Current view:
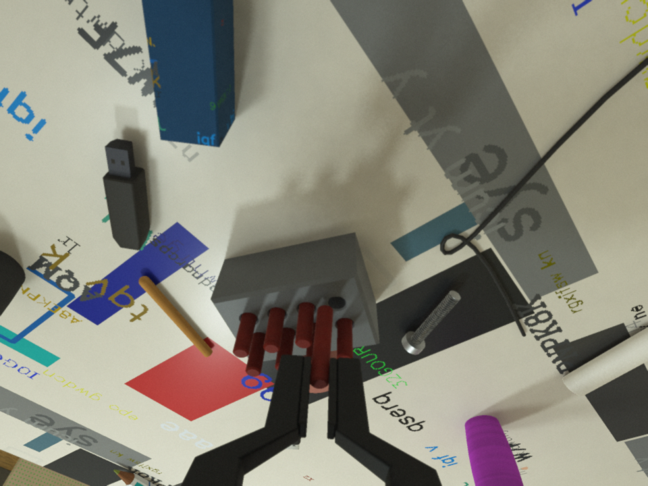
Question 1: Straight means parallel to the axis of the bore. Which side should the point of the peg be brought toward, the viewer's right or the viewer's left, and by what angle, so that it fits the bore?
The viewer's left, 1.7°

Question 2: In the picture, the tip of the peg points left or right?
right

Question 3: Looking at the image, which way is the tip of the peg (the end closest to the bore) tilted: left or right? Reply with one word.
right

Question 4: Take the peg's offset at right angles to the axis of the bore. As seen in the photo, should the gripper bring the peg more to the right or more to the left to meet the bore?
It should bring it more to the right.

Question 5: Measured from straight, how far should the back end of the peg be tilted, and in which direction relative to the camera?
1.6°, away from the camera
